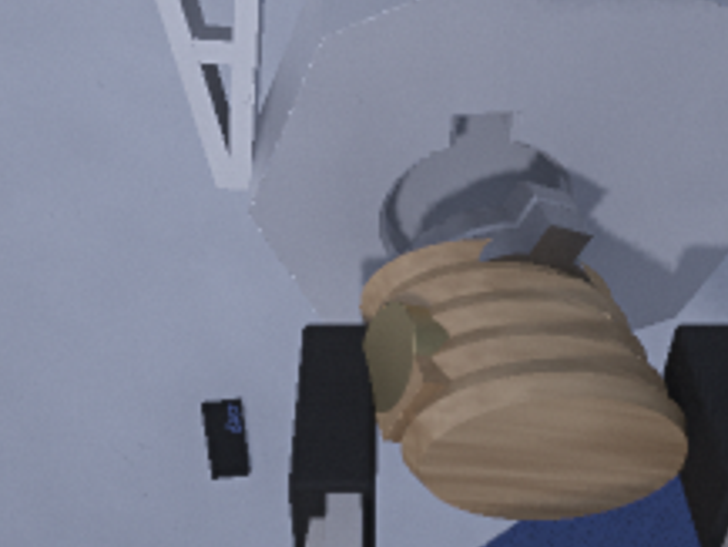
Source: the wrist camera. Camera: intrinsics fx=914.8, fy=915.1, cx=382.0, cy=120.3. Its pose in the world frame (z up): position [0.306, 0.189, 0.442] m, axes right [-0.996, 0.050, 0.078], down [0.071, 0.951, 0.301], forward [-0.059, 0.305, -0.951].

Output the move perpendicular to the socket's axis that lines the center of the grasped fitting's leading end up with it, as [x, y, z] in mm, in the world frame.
[-1.4, -2.3, 0.7]

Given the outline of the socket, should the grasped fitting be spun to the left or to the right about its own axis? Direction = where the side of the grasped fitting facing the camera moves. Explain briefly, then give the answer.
Across its leading end, its midline runs from (428, 345) to (531, 197)
Matched to the socket, that would run from (471, 344) to (484, 195)
So it's rolled about 27° to the right
Final answer: Left

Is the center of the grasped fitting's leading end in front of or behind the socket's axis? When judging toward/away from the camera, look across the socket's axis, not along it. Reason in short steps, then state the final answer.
Leading end at (477, 274), socket at (478, 218)
Gap along the axis ≈ 8.2 mm
Pushed straight in, it lands at (467, 232)
Its miss has a component of 10.9 px away from the viewer
Scale that way ≈ 5.3 px/mm
Offset = 10.9 / 5.3 = 2.1 mm
Final answer: Behind

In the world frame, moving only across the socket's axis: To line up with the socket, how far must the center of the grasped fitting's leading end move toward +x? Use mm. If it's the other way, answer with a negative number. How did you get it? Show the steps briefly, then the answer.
Move to the right ≈ 1.9 mm, along [-0.98, -0.20, 0.07]
Move away from the viewer ≈ -2.1 mm, along [-0.21, 0.93, -0.30]
x: 1.9 × -0.98 + -2.1 × -0.21 = -1.4 mm
Final answer: -1.4

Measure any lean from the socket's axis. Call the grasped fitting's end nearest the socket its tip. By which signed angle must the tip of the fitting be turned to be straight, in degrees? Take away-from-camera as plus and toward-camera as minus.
+2°

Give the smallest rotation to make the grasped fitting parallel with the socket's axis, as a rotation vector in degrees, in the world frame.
[1, 8, -3]

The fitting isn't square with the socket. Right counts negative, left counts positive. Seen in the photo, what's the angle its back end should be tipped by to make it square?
8°

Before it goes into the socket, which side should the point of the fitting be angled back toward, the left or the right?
It should be angled back toward the right.

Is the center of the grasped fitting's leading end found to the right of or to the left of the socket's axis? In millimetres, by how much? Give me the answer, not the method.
1.9 mm left

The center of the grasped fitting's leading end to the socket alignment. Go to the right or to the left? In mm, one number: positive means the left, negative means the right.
-1.9

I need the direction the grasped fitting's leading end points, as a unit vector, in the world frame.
[0.14, -0.32, -0.94]
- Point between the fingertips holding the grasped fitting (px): (520, 362)
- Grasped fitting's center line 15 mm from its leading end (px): (517, 364)
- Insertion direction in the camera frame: [-0.09, -0.58, 0.81]
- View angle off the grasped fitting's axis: 49 degrees
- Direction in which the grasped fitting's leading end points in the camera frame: [-0.23, -0.57, 0.79]
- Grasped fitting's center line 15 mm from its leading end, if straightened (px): (499, 365)
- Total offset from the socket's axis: 2.8 mm
